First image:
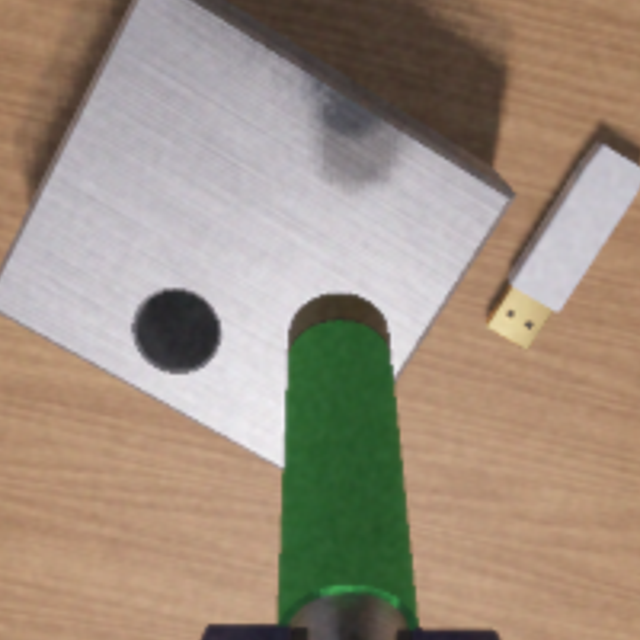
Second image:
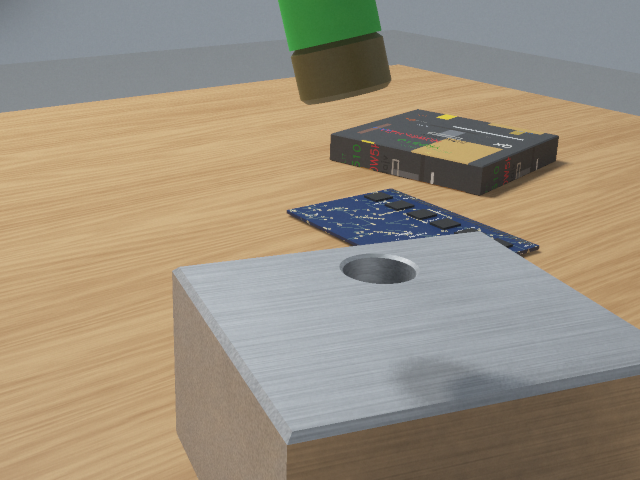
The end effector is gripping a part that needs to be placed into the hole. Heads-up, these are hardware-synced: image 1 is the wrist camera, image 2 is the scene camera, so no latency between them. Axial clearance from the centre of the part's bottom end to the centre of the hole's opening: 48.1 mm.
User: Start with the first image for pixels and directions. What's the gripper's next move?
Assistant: Tilt the part's tail end 2° left and 16° up in the image, pivoting on its leading end. Move the part 35 mm left and 13 mm down in the image. Then guide it straight in.
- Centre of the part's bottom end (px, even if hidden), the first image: (338, 333)
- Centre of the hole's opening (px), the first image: (176, 331)
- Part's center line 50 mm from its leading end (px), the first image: (344, 537)
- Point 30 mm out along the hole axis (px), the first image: (151, 374)
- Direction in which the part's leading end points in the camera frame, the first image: [-0.03, -0.59, 0.81]
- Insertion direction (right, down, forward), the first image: [0.01, -0.33, 0.94]
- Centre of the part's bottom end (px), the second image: (347, 95)
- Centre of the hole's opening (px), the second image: (379, 268)
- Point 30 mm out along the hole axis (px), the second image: (386, 144)
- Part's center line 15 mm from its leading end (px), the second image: (329, 11)
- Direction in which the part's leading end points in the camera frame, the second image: [0.22, 0.95, 0.21]
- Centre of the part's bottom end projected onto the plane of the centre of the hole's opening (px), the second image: (336, 334)
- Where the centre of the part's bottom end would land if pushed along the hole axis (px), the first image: (343, 271)
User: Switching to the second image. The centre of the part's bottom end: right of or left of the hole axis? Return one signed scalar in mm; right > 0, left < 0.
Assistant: -8
